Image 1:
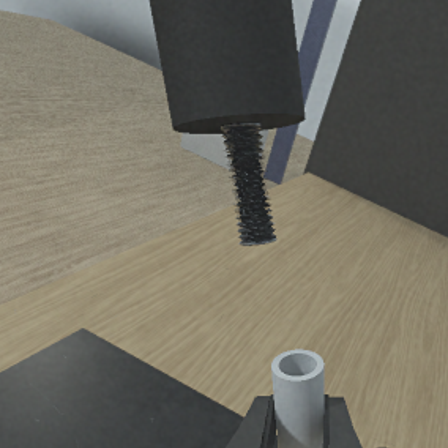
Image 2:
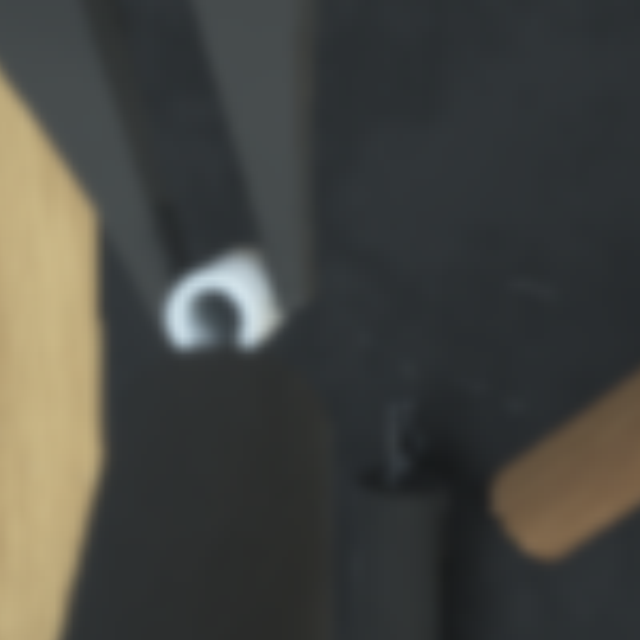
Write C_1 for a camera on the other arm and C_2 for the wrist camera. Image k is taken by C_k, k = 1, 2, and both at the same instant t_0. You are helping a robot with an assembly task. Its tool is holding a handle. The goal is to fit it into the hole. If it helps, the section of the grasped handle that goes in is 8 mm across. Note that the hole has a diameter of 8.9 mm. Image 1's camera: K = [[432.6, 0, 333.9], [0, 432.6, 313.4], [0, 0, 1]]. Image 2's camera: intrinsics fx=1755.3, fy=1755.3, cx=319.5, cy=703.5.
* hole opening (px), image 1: (297, 364)
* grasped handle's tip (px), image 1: (258, 242)
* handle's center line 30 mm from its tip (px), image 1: (234, 81)
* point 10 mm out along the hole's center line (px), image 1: (296, 327)
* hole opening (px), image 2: (213, 319)
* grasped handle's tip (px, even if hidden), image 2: (229, 373)
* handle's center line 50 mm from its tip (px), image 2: (206, 565)
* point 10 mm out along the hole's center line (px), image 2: (196, 331)
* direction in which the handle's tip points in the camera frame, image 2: [0.00, -0.53, 0.85]
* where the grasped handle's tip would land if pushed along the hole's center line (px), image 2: (272, 334)
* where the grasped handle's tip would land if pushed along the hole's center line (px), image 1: (267, 354)

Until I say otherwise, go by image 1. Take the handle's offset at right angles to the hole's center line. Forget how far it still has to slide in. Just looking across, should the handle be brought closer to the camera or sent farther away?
closer

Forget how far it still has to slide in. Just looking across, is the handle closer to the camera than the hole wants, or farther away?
farther away

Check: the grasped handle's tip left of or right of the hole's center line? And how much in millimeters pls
left, 6.8 mm

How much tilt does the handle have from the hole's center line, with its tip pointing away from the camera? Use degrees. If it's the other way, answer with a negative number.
-13

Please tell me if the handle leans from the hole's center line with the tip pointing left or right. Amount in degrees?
right, 4 deg

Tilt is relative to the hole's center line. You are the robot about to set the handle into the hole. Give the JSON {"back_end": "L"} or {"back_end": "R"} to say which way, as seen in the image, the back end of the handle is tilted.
{"back_end": "L"}
